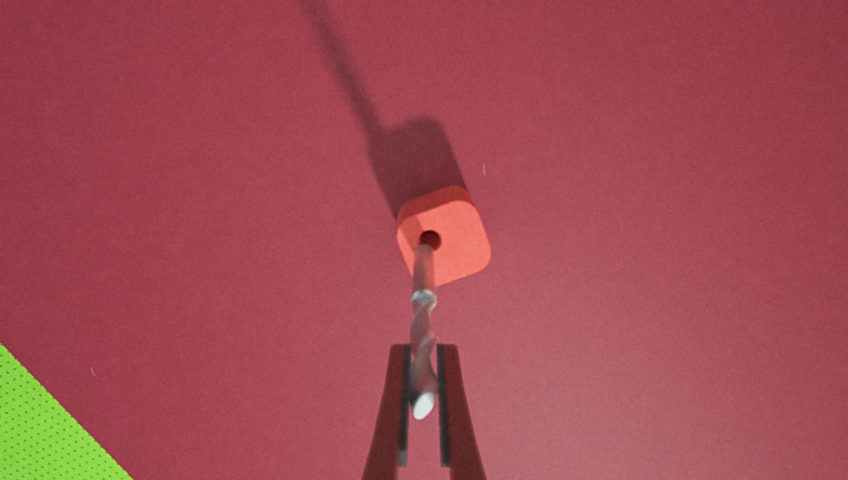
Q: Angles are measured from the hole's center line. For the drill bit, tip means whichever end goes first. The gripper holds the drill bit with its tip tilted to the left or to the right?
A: The tip is tilted to the right.

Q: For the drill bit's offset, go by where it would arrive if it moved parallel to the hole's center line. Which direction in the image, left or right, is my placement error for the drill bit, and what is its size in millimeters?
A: Left, 2.7 mm

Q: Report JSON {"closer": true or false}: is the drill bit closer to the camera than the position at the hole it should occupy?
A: {"closer": false}

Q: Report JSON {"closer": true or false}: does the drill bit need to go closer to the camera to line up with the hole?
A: {"closer": true}

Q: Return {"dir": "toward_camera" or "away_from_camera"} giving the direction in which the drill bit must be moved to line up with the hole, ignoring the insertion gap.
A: {"dir": "toward_camera"}

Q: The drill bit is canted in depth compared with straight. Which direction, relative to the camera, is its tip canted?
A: Toward the camera

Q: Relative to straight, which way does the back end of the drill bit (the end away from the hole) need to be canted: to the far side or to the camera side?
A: Camera side
